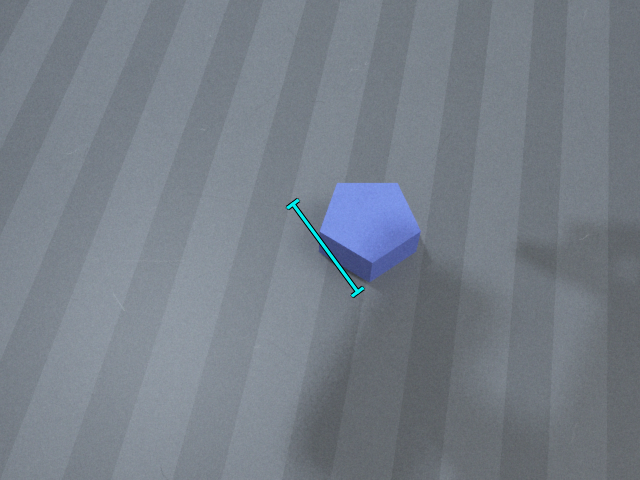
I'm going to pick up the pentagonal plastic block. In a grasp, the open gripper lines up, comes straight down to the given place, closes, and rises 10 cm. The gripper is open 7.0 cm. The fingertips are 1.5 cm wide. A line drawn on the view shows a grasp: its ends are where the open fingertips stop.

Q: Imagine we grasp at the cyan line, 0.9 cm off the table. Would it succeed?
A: No.

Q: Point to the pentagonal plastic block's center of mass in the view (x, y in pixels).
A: [368, 228]
